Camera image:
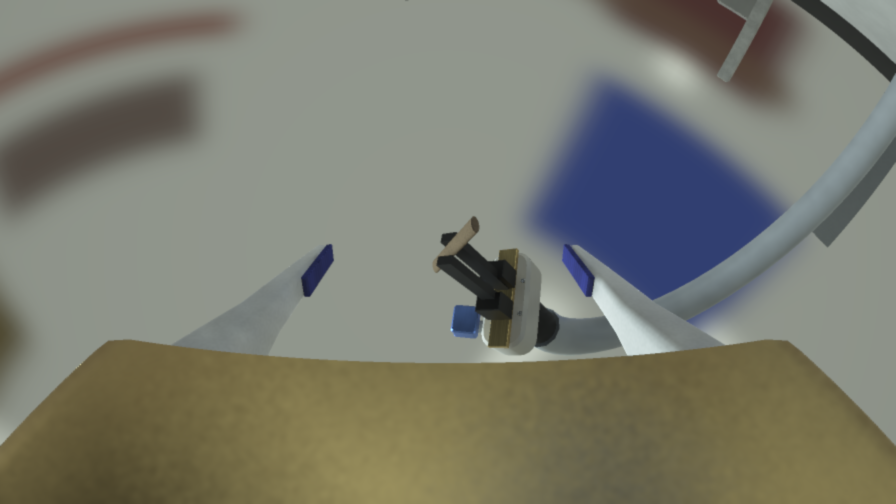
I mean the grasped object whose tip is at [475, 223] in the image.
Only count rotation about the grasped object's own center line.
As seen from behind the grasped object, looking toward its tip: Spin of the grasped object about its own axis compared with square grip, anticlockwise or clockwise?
Clockwise
